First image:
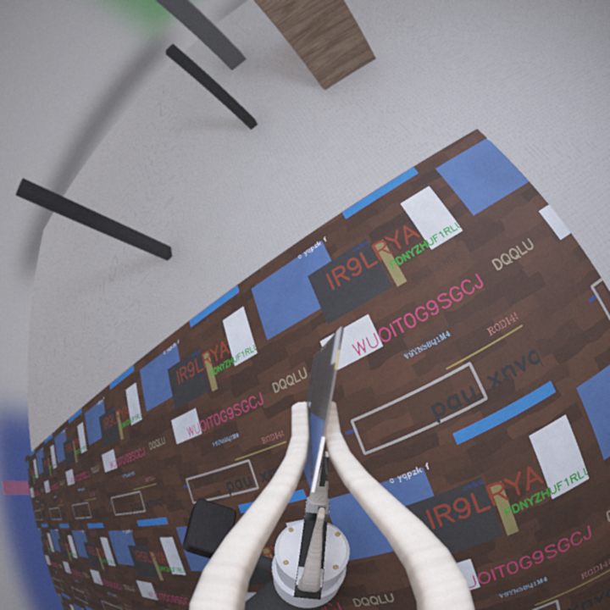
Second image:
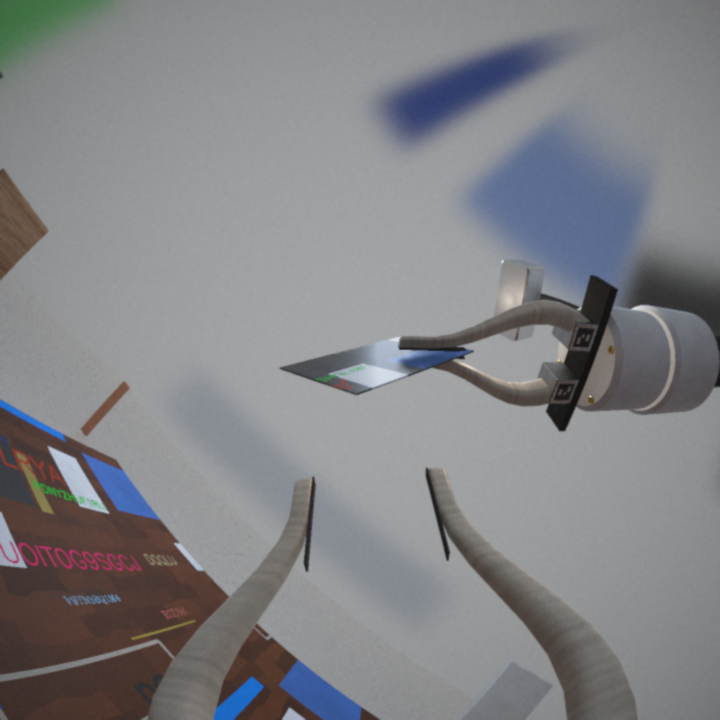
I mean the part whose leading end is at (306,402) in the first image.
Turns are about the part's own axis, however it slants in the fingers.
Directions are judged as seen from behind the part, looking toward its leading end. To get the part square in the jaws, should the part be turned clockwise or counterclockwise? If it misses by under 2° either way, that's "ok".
Counterclockwise
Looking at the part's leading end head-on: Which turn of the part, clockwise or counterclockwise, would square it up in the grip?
Clockwise
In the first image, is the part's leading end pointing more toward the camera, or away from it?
Away
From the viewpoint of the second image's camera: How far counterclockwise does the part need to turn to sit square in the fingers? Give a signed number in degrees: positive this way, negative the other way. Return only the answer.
-14.9
